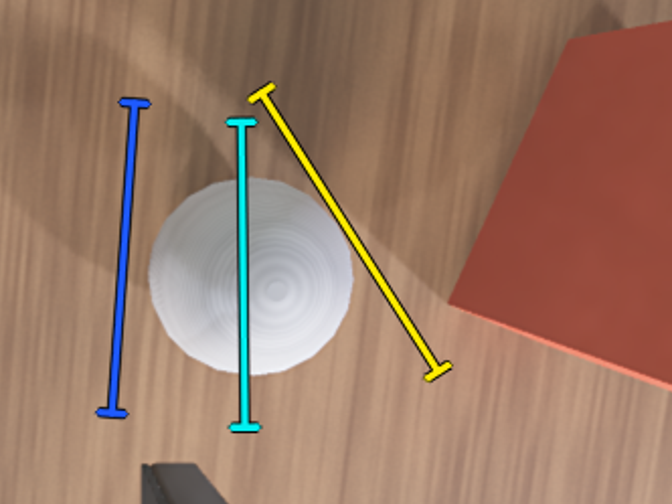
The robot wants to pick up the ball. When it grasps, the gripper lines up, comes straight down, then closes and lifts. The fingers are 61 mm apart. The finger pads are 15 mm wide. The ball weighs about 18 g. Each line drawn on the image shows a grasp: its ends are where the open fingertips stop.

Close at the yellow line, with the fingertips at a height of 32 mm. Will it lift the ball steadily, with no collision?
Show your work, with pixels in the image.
Open fingertips: [261, 93] and [438, 371]
Way in: clear.
The fingers overlap it by 3 mm from their tips.
They meet a corner or a slope.
That's too steep for friction to hold.
Answer: No
